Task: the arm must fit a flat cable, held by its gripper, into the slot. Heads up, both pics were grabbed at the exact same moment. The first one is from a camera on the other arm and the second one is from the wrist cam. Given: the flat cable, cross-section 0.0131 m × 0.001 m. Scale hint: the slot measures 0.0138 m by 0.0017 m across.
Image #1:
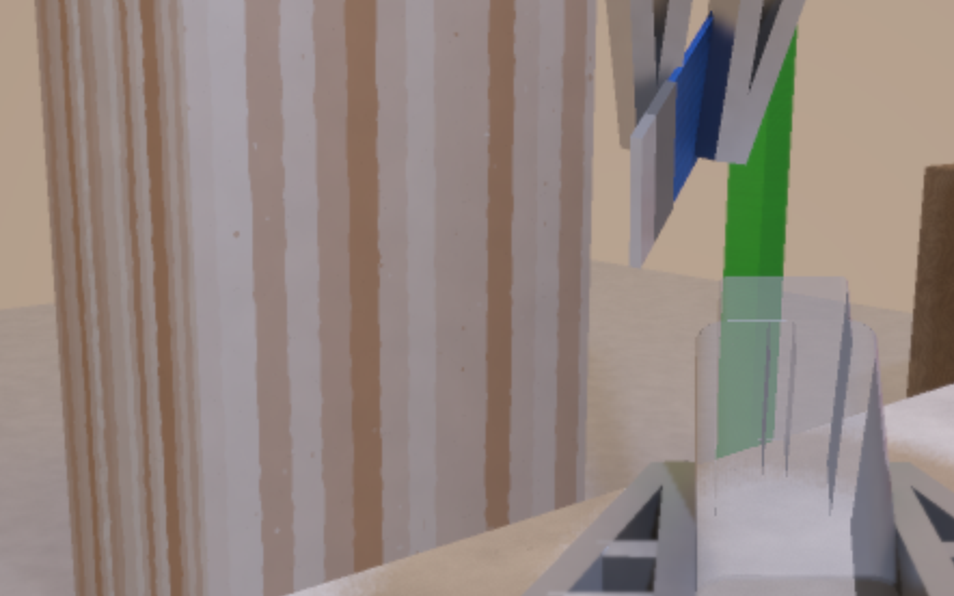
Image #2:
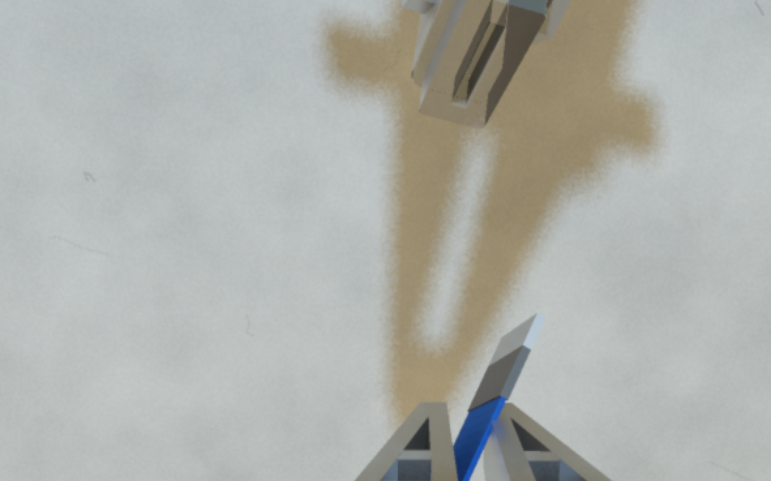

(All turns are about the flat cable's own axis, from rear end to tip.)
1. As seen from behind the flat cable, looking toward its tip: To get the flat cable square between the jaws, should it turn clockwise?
No

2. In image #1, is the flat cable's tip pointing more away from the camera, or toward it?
Toward

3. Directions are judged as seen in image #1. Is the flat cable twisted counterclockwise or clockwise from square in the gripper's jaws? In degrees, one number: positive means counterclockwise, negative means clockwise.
13
